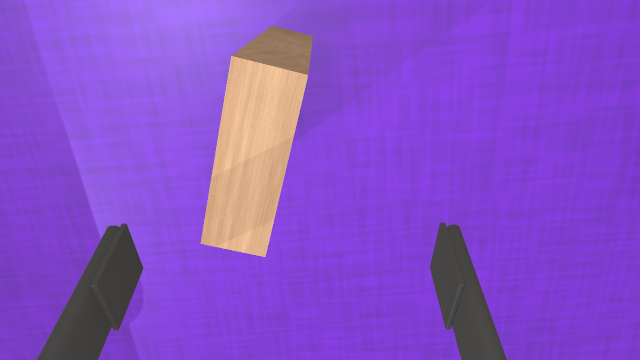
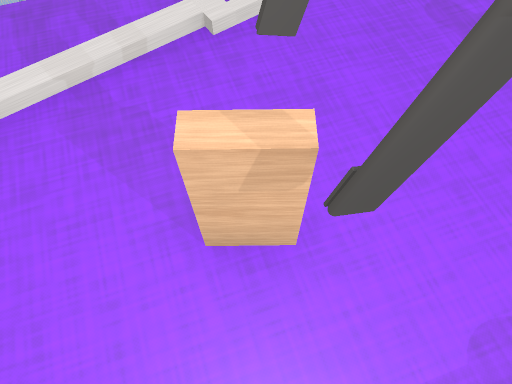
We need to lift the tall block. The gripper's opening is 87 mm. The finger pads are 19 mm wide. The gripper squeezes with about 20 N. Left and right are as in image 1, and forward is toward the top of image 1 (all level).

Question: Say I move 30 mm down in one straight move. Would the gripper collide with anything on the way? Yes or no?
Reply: No

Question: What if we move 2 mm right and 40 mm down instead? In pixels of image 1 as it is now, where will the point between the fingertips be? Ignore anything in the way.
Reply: (297, 189)

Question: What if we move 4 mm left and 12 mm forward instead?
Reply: (270, 210)
